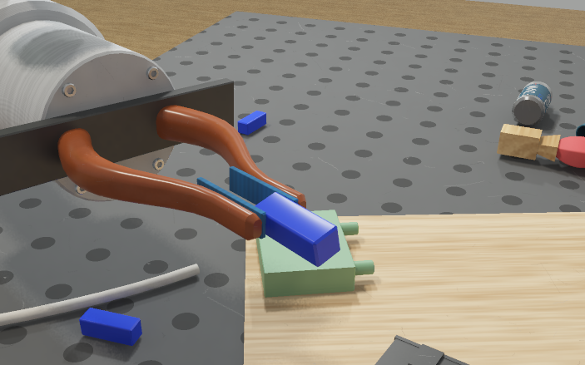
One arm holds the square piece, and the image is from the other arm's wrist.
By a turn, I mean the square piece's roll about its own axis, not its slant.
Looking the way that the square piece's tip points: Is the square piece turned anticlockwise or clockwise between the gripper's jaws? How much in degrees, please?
clockwise, 15°
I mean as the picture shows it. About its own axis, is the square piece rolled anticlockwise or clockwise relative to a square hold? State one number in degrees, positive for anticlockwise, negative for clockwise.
15
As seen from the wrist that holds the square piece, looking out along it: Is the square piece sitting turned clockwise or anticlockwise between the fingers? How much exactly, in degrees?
clockwise, 15°
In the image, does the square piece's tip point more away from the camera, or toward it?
toward
